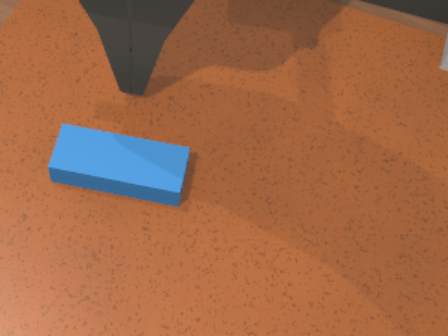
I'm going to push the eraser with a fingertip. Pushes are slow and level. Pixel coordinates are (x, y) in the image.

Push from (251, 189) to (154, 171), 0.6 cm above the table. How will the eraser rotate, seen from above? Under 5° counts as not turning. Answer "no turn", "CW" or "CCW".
no turn
